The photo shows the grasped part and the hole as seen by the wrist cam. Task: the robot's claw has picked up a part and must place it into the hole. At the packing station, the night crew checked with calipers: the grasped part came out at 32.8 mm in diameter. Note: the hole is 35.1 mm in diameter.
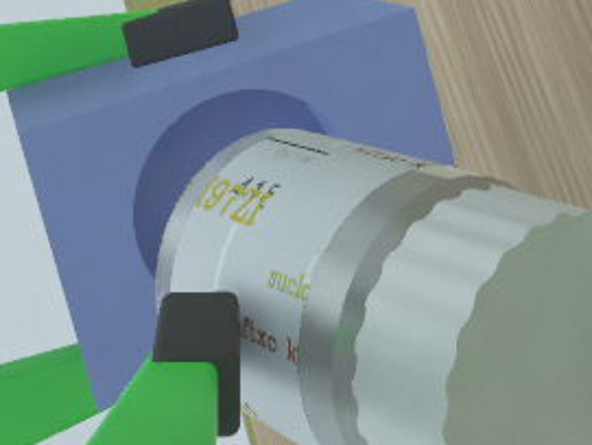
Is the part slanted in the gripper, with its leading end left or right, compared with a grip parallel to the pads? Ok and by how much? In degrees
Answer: 33 degrees left
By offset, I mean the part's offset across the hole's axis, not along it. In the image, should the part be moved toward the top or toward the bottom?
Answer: Bottom
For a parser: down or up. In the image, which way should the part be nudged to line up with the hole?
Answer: down
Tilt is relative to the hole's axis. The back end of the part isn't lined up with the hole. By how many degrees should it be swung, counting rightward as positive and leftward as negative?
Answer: -21°
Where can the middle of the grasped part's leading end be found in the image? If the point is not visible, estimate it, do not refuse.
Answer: x=262, y=258
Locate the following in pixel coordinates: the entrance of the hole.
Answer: x=250, y=205
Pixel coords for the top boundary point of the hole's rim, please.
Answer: x=250, y=89
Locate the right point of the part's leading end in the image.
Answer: x=351, y=238
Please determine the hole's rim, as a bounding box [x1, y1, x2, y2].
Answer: [134, 89, 359, 322]
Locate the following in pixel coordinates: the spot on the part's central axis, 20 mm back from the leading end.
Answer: x=366, y=300
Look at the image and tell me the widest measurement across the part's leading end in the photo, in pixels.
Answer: 240
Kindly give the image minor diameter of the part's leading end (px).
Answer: 181
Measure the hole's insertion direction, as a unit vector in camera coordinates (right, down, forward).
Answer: [-0.29, 0.00, 0.96]
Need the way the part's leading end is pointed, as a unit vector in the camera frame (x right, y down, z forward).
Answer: [-0.61, -0.01, 0.79]
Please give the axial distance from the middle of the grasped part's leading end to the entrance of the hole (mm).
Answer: 31
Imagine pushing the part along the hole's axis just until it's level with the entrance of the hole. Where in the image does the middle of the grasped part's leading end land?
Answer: x=212, y=201
